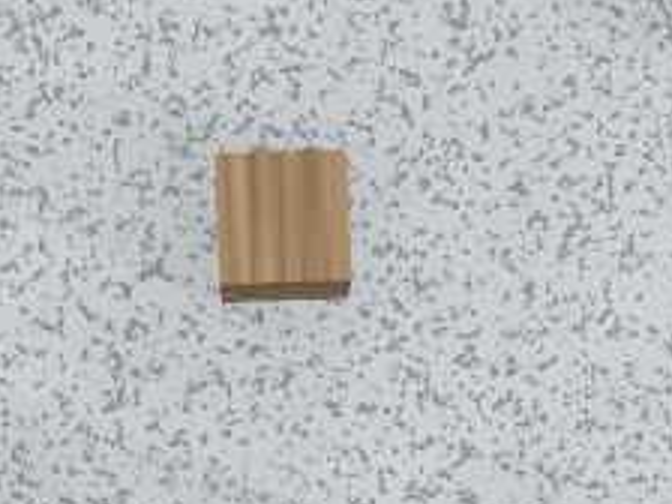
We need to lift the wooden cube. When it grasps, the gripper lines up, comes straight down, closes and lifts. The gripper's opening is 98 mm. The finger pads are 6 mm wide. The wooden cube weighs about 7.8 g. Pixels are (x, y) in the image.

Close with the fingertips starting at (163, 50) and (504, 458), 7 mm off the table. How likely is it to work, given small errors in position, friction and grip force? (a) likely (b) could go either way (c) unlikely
b
